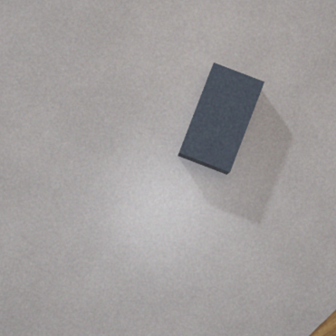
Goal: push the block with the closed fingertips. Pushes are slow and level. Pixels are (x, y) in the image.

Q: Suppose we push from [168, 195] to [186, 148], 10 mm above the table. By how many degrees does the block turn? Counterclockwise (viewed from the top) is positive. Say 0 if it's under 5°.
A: -10
